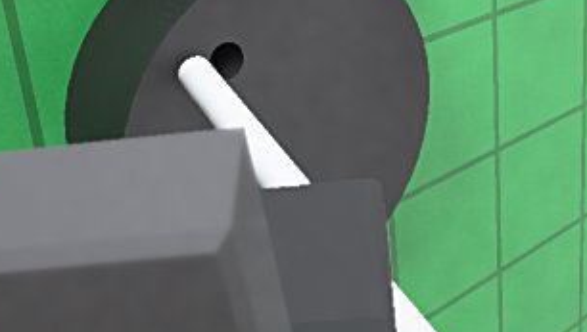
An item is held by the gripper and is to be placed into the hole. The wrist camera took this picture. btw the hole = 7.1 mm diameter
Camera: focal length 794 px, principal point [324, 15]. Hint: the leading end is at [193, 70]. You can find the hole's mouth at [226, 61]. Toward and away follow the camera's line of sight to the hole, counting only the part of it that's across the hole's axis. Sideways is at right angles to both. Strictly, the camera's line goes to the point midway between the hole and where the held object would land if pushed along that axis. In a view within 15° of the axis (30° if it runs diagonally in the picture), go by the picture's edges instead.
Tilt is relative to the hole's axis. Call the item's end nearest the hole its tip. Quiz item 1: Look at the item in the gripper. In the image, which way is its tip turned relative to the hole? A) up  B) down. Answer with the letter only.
A

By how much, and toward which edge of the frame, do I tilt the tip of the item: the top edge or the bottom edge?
15° toward the bottom edge

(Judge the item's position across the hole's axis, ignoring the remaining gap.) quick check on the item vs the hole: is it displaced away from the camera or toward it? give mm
toward the camera, 6 mm

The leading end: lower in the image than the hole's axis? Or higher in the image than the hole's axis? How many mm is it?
Lower, 4 mm
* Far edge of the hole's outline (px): [241, 68]
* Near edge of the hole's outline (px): [211, 53]
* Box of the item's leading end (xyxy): [177, 56, 208, 85]
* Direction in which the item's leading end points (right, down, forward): [-0.52, -0.44, 0.73]
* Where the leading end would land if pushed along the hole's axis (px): [191, 69]
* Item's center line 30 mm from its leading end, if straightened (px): [293, 122]
